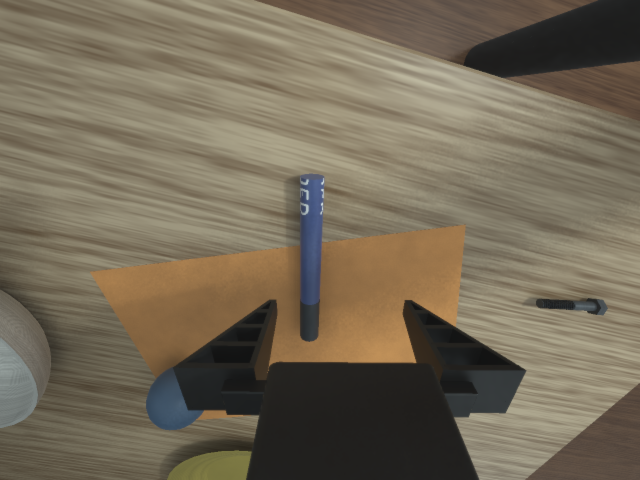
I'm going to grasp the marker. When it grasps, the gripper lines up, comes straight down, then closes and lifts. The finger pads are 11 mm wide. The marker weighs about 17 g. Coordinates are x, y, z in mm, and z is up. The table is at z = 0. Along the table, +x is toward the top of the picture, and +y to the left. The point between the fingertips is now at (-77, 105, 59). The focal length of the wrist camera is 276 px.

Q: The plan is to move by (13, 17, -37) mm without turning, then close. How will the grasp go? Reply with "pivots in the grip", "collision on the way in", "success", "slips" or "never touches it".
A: never touches it

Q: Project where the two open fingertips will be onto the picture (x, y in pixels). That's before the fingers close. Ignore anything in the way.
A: (259, 255) and (367, 256)

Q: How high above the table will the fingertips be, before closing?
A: 22 mm

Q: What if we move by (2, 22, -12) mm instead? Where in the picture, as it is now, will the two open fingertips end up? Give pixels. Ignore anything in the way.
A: (245, 291) and (364, 292)

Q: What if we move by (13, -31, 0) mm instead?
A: (329, 288) and (461, 289)

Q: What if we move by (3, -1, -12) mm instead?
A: (281, 289) and (401, 290)
